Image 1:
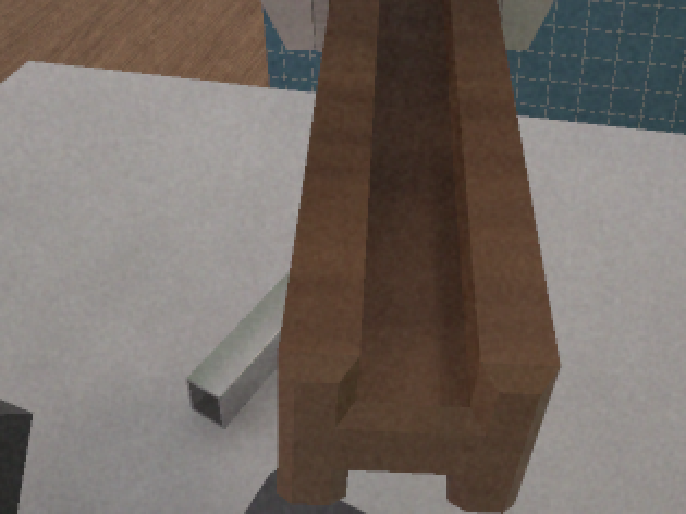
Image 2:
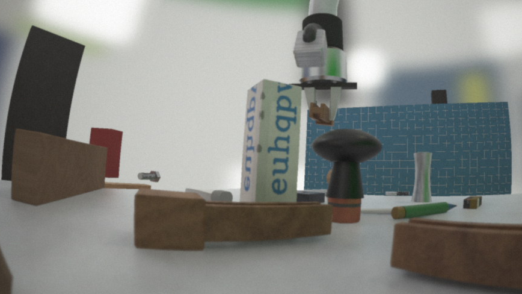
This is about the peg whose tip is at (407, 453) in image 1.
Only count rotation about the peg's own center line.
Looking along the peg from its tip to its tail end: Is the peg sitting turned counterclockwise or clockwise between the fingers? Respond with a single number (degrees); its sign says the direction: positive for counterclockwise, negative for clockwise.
-5
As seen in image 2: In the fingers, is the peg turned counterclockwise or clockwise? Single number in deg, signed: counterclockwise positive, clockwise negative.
-5
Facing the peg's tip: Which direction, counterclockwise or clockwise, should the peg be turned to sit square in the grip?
Counterclockwise
